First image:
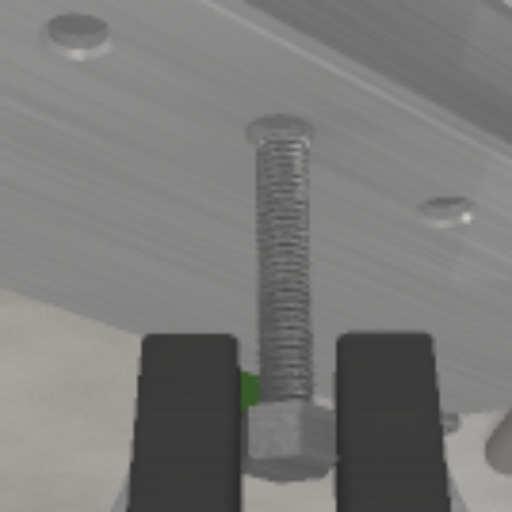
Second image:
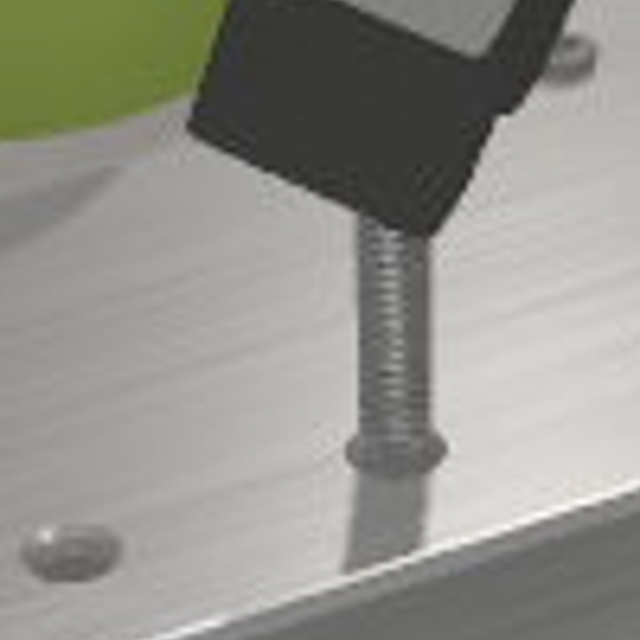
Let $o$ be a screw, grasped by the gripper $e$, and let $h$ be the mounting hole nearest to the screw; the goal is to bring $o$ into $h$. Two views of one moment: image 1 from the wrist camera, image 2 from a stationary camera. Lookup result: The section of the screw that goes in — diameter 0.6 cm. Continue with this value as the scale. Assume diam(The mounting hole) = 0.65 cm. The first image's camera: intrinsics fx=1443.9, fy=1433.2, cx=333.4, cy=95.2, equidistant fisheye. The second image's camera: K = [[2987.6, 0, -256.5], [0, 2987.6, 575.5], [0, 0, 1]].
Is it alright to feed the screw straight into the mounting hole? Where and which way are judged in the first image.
Yes. It's lined up and straight, so slide it straight in.
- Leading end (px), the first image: (281, 147)
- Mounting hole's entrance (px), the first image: (279, 133)
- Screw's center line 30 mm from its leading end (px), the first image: (286, 391)
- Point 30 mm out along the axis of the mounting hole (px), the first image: (284, 374)
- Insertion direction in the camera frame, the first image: [-0.04, -0.83, 0.56]
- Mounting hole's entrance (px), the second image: (395, 450)
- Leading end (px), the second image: (396, 431)
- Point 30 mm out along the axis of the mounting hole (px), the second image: (393, 119)
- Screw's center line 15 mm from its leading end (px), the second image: (394, 270)
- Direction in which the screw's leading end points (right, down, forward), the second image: [0.14, 0.80, 0.58]
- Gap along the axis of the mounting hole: 1.9 mm
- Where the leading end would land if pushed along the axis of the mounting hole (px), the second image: (396, 451)
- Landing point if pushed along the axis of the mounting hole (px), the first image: (281, 133)
